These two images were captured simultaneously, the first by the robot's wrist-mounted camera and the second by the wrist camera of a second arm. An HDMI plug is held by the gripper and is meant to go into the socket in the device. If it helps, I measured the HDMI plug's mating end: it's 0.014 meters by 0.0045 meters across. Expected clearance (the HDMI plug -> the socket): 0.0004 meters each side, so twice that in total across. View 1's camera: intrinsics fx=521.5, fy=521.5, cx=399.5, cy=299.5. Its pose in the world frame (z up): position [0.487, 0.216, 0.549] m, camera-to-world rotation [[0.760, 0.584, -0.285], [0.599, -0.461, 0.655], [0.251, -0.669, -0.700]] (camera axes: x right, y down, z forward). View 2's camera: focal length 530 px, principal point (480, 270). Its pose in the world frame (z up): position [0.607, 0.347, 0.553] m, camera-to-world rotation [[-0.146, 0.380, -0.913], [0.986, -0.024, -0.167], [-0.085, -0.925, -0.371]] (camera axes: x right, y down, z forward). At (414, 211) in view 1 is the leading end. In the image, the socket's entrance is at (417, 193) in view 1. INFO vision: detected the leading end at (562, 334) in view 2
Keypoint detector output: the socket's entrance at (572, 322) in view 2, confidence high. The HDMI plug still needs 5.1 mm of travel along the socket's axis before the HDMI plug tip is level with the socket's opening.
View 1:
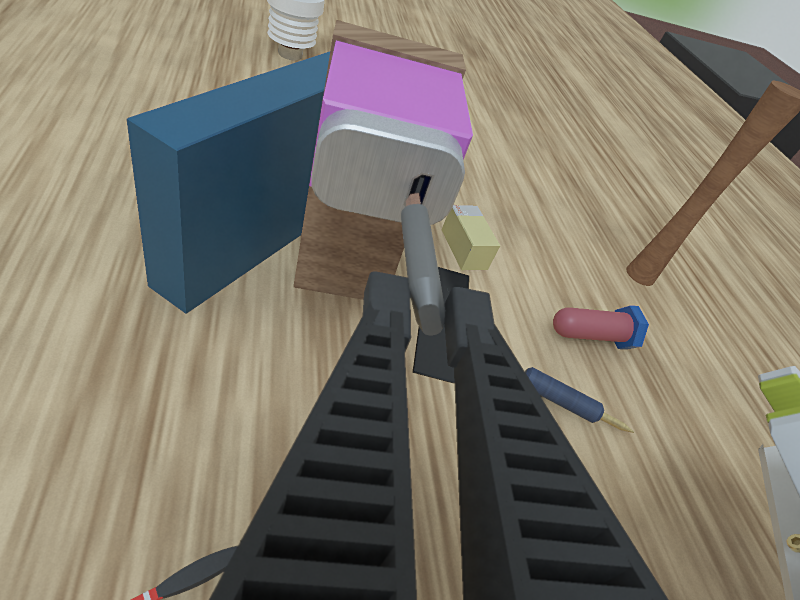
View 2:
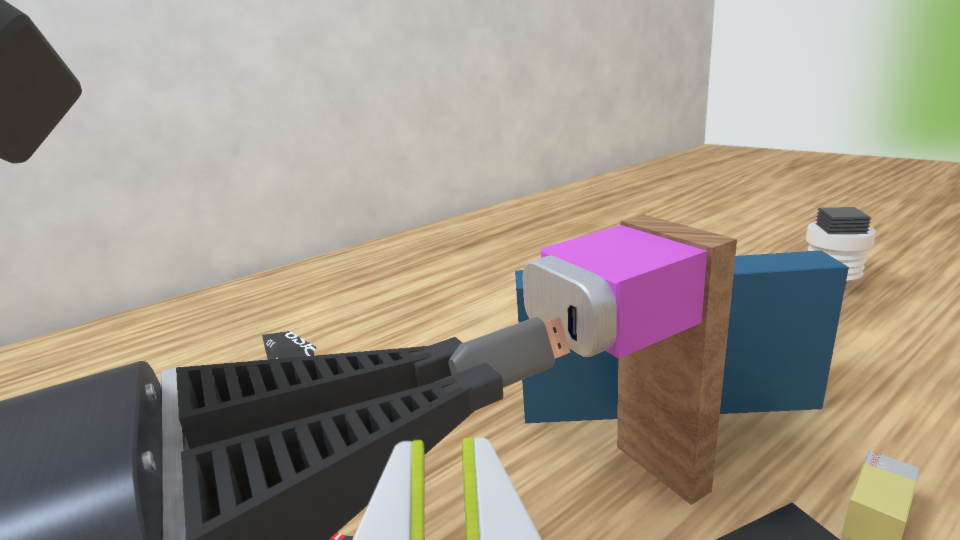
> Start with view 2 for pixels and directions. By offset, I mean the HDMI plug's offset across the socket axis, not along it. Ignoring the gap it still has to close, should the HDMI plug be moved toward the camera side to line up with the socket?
Yes

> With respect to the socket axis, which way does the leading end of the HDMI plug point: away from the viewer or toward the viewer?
away

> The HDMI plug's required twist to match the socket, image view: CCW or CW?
CW

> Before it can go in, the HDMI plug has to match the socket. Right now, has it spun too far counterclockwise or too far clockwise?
counterclockwise

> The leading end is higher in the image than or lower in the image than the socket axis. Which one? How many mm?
3.0 mm lower
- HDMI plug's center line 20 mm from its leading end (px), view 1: (420, 251)
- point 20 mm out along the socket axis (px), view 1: (419, 232)
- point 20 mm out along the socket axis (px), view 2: (529, 338)
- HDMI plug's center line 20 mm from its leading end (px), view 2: (520, 350)
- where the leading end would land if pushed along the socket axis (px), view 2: (572, 330)
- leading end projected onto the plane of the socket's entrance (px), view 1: (414, 202)
